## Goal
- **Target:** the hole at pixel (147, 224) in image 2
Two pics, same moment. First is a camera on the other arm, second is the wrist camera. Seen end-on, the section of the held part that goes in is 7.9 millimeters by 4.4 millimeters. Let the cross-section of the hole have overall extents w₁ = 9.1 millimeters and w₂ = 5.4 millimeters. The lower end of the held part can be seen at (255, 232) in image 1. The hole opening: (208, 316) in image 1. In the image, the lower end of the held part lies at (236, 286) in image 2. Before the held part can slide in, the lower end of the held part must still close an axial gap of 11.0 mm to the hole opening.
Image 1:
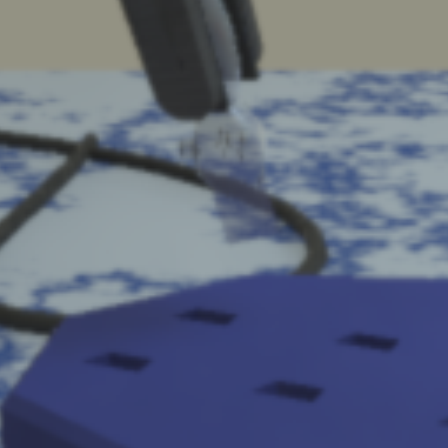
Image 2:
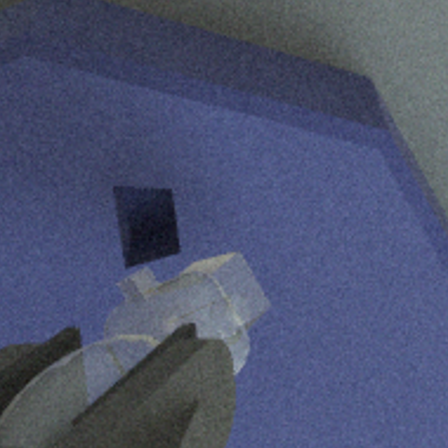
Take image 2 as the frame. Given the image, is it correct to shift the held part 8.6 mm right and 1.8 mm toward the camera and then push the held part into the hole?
No. That move goes the wrong way. Swing the held part's tail end 19° right and 2° away from the camera, pivoting on its leading end. Twist it 24° clockwise, as seen from its tail end. Move the held part 8.6 mm left and 1.8 mm toward the camera. Then push it straight in.
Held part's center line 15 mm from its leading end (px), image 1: (227, 141)
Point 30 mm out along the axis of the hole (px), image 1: (203, 110)
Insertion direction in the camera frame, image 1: [0.00, 0.93, 0.36]
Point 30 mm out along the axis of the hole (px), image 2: (123, 354)
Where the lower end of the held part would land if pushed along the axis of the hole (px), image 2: (236, 245)
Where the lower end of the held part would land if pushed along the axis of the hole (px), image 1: (256, 305)
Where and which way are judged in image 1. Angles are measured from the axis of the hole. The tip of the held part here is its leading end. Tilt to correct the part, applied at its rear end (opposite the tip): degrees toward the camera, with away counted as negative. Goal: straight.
-13°
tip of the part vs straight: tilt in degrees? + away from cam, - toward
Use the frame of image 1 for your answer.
+13°
